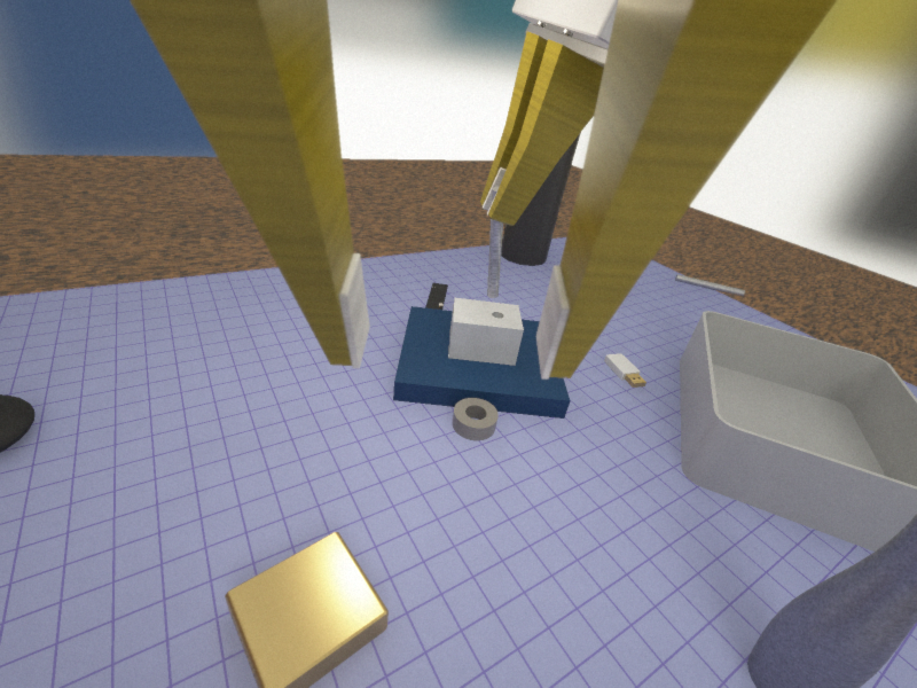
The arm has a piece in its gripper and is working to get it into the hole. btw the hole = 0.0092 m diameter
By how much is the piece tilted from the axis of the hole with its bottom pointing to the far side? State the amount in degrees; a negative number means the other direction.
+9.7

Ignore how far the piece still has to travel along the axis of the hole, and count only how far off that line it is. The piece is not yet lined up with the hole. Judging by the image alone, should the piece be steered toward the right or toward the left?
Toward the right

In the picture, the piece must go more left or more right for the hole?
More right

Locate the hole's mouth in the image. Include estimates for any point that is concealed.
(497, 315)

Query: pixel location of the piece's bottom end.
(492, 295)

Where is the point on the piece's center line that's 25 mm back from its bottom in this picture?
(494, 265)

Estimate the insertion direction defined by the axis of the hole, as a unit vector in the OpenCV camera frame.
[-0.12, 0.83, 0.54]

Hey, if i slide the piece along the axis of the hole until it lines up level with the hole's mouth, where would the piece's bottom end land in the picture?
(489, 312)
